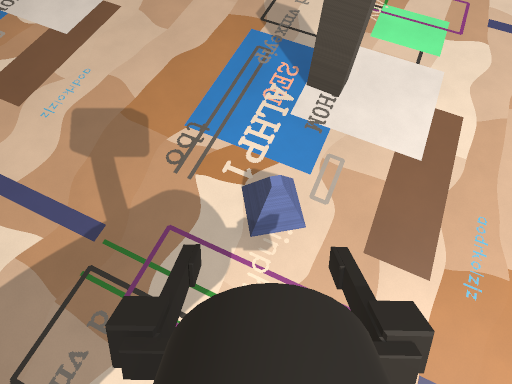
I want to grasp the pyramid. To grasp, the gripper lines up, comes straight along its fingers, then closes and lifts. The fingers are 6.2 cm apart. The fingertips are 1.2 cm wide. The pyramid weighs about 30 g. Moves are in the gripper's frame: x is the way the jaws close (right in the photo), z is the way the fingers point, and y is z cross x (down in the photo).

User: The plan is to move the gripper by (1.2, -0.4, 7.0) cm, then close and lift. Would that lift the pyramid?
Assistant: No

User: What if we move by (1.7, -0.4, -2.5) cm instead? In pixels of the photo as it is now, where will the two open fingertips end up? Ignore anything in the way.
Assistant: (233, 278) and (387, 281)

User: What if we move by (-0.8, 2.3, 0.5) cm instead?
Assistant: (188, 287) and (307, 289)
